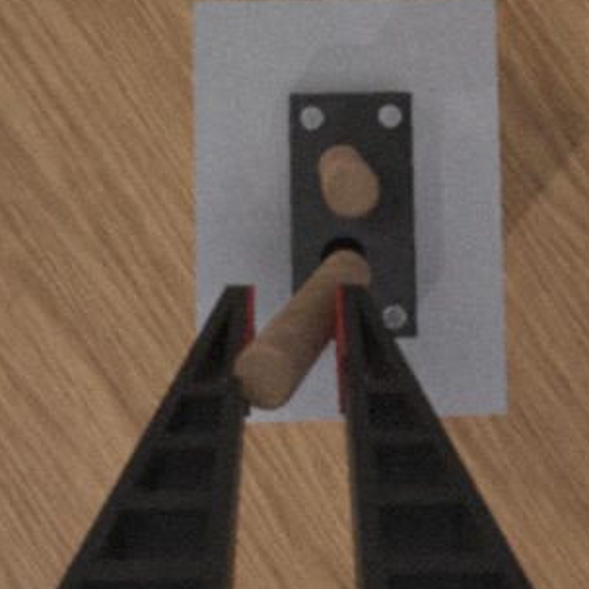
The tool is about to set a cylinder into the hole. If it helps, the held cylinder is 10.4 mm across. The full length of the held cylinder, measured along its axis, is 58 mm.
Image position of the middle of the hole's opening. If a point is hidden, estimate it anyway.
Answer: (343, 259)
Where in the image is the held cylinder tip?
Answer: (347, 273)
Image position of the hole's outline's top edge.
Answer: (343, 235)
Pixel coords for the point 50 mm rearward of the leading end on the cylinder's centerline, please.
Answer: (278, 359)
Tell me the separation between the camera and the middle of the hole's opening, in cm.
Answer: 22.6 cm
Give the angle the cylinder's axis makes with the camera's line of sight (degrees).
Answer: 21°
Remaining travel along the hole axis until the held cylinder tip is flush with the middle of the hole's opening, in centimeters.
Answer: Unclear when looking along the axis: probably 0.4 to 2.8 cm. A look from the side would help.
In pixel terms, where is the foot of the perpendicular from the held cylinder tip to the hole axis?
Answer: (346, 273)
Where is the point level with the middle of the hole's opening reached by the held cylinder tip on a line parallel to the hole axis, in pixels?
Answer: (343, 259)
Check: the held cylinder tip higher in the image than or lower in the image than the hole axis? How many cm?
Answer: 0.0 cm
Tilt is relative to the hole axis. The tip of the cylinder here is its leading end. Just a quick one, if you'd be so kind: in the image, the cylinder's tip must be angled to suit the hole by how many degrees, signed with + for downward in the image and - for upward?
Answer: +5°
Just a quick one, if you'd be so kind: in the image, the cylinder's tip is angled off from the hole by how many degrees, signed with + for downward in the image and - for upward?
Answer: -5°
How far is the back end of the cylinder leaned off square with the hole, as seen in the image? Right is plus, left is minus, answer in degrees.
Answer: -16°
